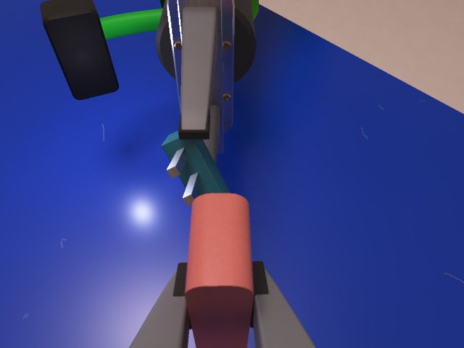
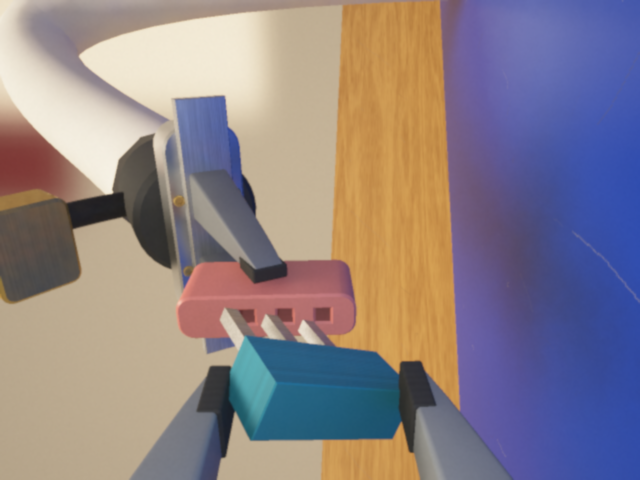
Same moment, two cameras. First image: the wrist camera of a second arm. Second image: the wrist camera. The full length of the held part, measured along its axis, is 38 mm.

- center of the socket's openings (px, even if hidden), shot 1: (221, 256)
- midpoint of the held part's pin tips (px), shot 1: (189, 200)
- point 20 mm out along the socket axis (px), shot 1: (221, 207)
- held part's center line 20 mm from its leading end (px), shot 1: (195, 179)
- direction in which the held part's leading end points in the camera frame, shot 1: [-0.02, 0.37, -0.93]
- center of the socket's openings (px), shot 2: (285, 316)
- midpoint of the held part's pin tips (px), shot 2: (269, 320)
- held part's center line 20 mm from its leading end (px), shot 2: (301, 363)
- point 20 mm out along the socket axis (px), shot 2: (281, 354)
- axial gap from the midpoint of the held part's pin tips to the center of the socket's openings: 21.4 mm
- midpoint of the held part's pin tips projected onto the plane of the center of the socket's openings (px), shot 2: (274, 283)
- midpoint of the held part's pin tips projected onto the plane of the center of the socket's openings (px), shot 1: (184, 252)
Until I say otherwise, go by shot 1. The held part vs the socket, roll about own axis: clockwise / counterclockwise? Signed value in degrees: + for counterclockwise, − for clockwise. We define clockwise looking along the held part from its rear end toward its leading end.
-26
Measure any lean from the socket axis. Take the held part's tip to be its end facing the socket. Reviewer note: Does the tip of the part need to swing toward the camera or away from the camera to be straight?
The tip needs to swing 26° away from the camera.
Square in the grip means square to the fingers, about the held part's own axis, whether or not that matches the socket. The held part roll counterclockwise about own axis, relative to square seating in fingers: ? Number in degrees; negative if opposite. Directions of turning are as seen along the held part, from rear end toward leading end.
-26
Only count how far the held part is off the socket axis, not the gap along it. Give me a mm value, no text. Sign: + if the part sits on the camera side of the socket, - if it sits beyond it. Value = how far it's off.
1.9
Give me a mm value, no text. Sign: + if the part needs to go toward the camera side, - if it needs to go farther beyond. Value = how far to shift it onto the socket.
-1.9
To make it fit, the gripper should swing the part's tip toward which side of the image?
Right
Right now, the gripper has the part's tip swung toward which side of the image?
Left
